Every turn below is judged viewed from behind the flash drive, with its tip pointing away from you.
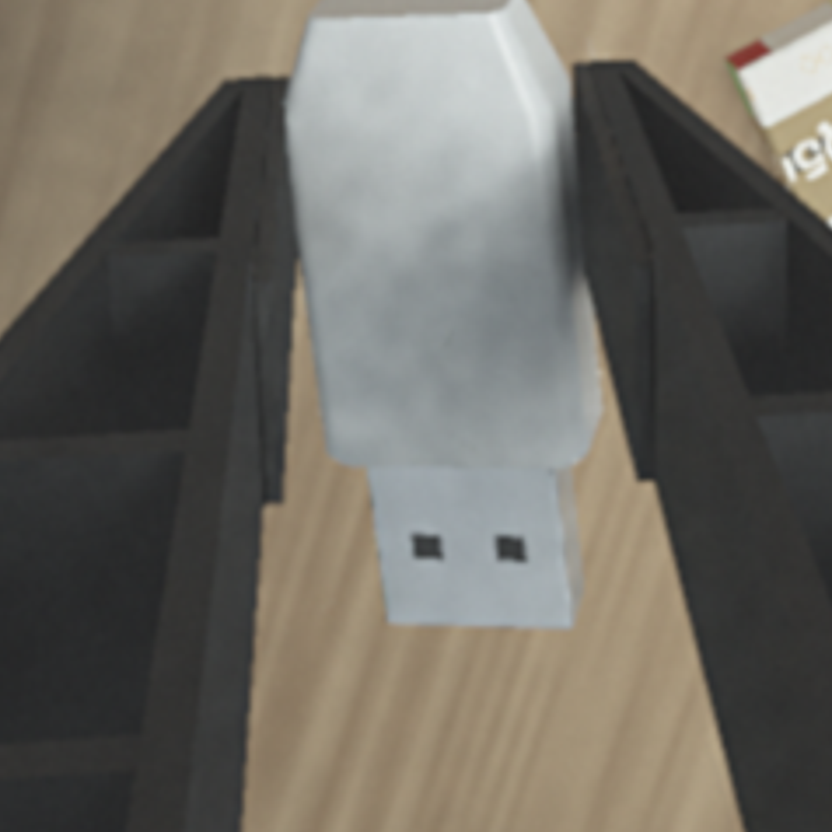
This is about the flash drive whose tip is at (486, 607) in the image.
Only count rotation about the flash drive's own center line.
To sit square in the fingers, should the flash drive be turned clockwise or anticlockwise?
Anticlockwise
